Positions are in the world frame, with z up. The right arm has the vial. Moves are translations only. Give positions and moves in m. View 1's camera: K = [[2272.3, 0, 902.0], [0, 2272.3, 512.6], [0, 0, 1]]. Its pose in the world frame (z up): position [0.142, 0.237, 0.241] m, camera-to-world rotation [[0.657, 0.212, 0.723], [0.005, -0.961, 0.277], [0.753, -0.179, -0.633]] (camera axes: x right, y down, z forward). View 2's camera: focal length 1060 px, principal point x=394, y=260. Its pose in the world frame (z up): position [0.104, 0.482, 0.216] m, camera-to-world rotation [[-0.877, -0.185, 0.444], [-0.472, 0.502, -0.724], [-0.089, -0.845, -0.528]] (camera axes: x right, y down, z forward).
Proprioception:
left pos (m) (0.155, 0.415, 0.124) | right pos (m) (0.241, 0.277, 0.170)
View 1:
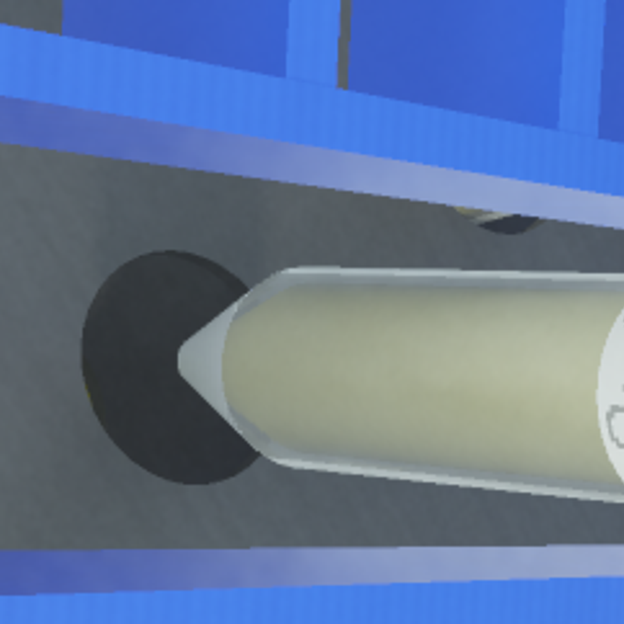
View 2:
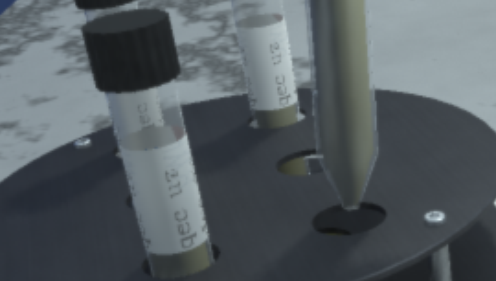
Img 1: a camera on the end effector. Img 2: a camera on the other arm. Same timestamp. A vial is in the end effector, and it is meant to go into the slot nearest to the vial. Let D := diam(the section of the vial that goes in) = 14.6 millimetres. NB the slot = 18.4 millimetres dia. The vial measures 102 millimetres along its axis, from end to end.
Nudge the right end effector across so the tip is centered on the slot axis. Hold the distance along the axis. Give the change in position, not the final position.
(0.001, 0.000, 0.000)
